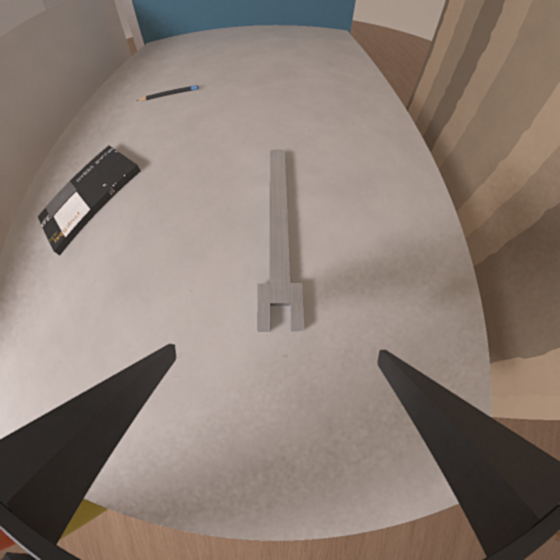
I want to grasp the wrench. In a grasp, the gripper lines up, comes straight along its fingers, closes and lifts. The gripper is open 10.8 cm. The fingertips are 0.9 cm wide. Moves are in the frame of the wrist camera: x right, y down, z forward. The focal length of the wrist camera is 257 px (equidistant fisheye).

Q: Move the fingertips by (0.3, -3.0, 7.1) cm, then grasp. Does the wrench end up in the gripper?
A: No.

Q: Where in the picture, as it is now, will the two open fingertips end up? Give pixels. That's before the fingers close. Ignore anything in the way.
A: (212, 290) and (350, 294)
